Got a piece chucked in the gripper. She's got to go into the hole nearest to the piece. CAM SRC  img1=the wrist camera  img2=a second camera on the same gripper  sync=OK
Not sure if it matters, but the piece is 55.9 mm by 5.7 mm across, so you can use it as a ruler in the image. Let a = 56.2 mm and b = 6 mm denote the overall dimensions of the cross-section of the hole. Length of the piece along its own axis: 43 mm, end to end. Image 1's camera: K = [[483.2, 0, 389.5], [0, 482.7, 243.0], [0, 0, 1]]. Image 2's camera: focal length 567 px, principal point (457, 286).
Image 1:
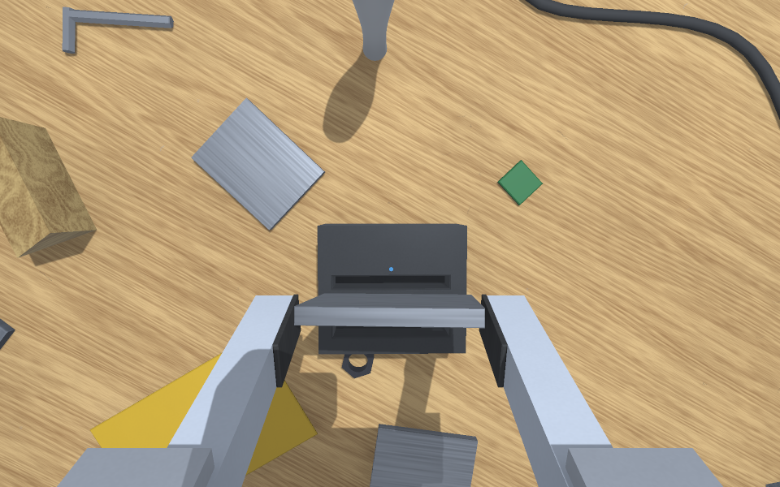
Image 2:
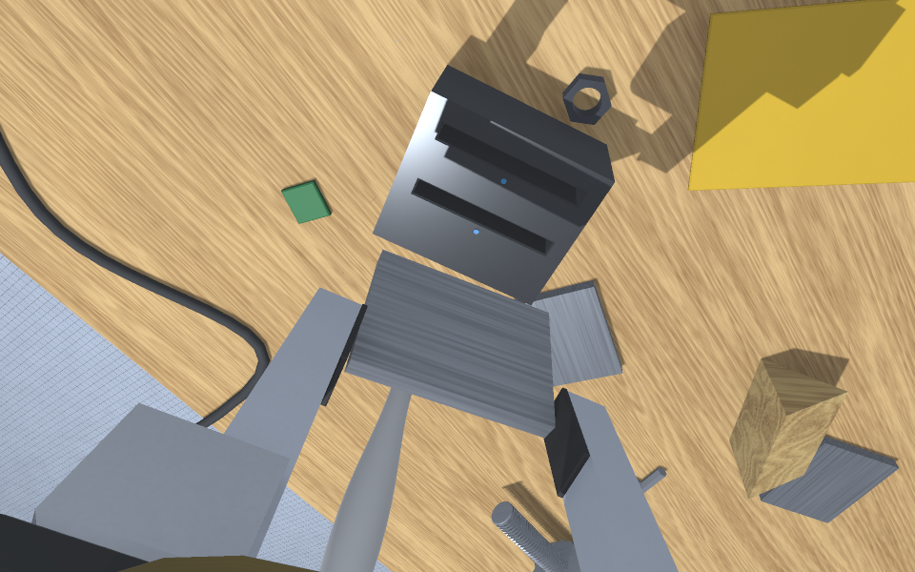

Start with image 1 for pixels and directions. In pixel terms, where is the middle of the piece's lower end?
(397, 301)

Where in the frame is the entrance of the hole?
(391, 282)

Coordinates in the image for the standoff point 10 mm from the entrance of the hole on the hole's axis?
(391, 285)

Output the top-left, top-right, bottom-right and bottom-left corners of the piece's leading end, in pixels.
(324, 293), (471, 294), (471, 309), (324, 307)

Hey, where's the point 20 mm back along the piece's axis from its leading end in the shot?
(393, 307)

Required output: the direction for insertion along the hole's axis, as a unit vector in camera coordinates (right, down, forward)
[-0.02, -0.07, 1.00]

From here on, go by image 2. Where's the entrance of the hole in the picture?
(483, 218)

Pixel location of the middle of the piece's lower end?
(464, 287)

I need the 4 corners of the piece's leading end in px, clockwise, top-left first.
(382, 248), (548, 312), (540, 323), (377, 262)

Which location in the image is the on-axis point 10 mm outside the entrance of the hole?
(480, 230)

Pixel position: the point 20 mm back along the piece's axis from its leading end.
(459, 334)

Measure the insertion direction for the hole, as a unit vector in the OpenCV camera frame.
[0.14, -0.56, 0.82]

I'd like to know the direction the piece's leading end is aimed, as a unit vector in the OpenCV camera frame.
[0.08, -0.66, 0.75]

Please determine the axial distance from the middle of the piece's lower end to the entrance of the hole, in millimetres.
47.7

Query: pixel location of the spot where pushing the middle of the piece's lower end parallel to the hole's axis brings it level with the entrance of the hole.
(480, 216)

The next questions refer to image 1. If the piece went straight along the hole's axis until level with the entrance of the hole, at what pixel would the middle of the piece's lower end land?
(393, 282)

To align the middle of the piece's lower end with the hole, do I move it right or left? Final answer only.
Left

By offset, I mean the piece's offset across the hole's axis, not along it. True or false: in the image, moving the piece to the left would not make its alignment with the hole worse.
True

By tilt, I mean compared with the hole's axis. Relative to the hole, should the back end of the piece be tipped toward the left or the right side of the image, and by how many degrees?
Toward the right side, 6 degrees

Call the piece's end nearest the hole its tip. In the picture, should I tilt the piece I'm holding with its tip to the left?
Yes

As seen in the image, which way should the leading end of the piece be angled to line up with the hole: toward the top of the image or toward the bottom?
top

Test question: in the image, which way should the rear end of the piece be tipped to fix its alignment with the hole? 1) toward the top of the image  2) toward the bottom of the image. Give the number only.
2

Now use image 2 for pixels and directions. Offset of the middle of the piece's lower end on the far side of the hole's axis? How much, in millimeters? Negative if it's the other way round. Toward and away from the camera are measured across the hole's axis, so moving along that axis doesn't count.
-0.4

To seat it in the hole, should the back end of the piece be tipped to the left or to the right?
left

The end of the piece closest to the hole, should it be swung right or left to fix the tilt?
It should be swung right.
